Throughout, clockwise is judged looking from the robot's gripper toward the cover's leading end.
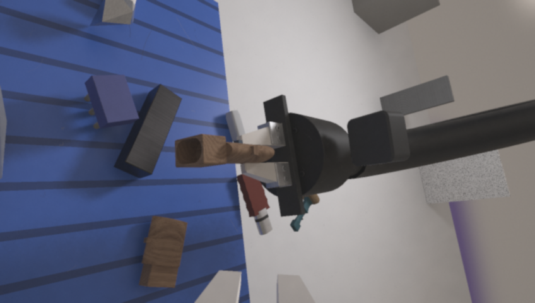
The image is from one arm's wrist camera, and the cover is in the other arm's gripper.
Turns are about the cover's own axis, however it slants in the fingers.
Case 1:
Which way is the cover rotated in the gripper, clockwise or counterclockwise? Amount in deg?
counterclockwise, 5.2°
